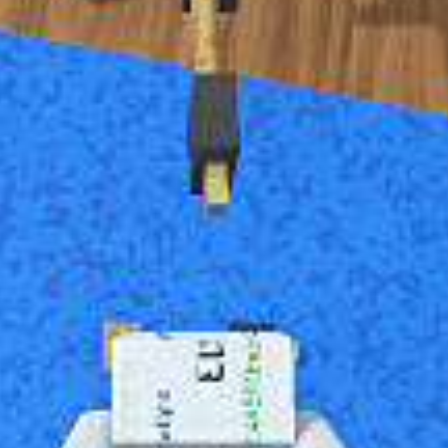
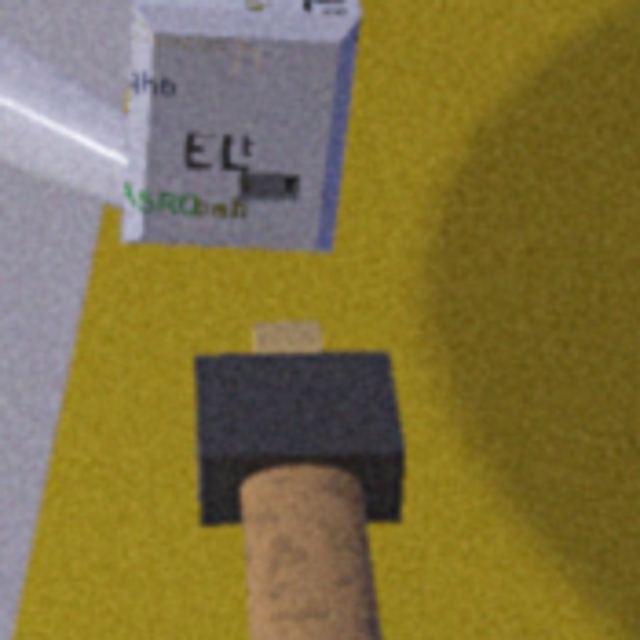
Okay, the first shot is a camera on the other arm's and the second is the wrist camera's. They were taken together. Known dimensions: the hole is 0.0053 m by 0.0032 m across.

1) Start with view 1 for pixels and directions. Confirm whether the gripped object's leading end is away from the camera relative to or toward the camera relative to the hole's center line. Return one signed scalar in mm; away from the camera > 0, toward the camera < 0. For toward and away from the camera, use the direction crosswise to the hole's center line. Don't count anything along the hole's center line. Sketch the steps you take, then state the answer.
View 1: tip at (216, 210), hole at (230, 358)
View 2: tip at (286, 337), hole at (269, 188)
Let g be the gap along the axis, d the offset away from view 1's camera, and s the offset to the right in view 1
s ≈ -1.5 mm
In view 1 it looks 22.5 mm out along the axis: 0.94 g - 0.34 d = 22.5
In view 2 it looks 0.7 mm across the axis (right is positive): 0.99 d - 0.17 s = 0.7
Solving: g = 24.1 mm, d = 0.4 mm
Answer: 0.4
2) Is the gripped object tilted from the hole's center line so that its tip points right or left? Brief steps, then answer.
Tip at (216, 210)
30 mm back along its center line: (206, 43)
If it were straight, that would be at (213, 41)
The difference has a component of 7.1 px left
At about 6.26 px/mm, that's 7.1 / 6.26 = 1.1 mm
Its rear end leans asin(1.1 / 30) = 2° that way, so its tip points right
Answer: right
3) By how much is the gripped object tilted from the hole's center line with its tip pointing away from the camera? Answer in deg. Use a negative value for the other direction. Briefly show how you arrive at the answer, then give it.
Tip at (216, 210)
30 mm back along its center line: (206, 43)
If it were straight, that would be at (213, 41)
The difference has a component of 2.2 px away from the camera
At about 3.55 px/mm, that's 2.2 / 3.55 = 0.6 mm
Its rear end leans asin(0.6 / 30) = 1° that way, so its tip points toward the camera
Answer: -1
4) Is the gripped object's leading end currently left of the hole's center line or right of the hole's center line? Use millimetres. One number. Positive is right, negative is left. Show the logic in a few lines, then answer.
Tip at (216, 210), hole at (230, 358)
Gap along the axis ≈ 24.0 mm
Pushed straight in, it lands at (219, 360)
Its miss has a component of 10.5 px left
Scale that way ≈ 6.92 px/mm
Offset = 10.5 / 6.92 = 1.5 mm
Answer: -1.5
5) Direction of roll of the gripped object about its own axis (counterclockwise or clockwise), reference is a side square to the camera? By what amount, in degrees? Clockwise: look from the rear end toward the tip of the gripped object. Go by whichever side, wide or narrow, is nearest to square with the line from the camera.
Unclear from this view: probably between 17 degrees clockwise and 42 degrees counterclockwise. A closer look or another angle would help.
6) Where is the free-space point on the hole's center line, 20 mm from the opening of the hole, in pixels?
(227, 233)
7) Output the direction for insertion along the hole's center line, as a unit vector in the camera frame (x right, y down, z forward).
[0.00, 0.94, -0.35]
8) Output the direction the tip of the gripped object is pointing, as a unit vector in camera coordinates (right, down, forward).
[0.04, 0.93, -0.37]
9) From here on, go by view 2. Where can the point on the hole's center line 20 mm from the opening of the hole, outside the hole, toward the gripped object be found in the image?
(276, 322)
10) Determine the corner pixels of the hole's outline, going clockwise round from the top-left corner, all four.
(240, 171), (301, 174), (298, 205), (238, 202)
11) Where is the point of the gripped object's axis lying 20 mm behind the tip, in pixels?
(302, 493)
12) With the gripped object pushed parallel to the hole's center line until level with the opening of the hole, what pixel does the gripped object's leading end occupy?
(277, 174)
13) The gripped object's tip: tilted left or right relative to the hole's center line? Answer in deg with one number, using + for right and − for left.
-2
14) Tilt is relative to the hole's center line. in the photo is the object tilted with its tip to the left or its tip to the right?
left
